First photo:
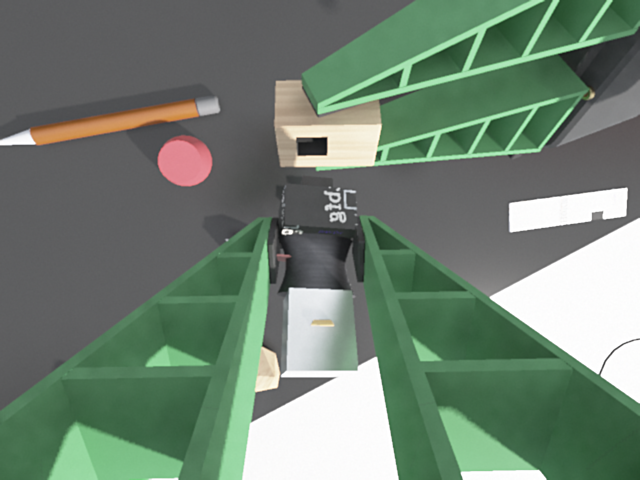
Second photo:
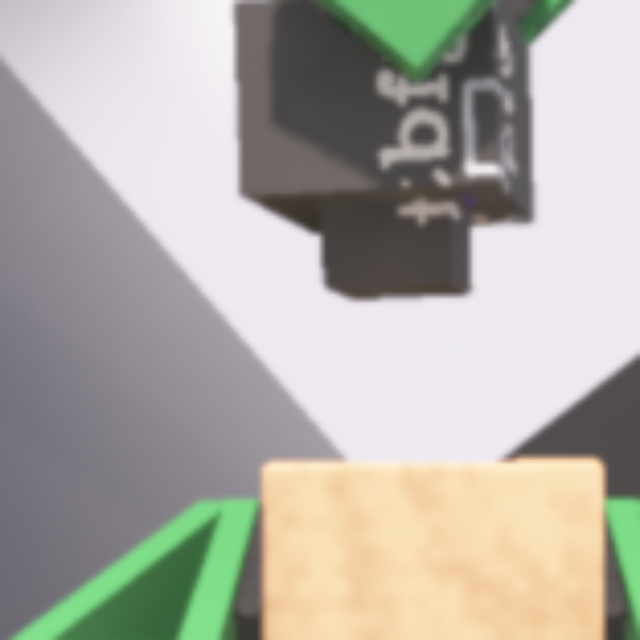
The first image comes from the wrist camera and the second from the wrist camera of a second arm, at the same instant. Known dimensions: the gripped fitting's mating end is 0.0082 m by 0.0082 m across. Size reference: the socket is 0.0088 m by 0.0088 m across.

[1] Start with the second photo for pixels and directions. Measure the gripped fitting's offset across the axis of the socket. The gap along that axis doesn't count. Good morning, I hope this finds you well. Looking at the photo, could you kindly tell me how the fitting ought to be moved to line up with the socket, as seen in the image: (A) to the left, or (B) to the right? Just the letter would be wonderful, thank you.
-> B

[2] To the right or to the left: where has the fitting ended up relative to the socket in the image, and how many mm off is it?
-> To the left, 2.3 mm
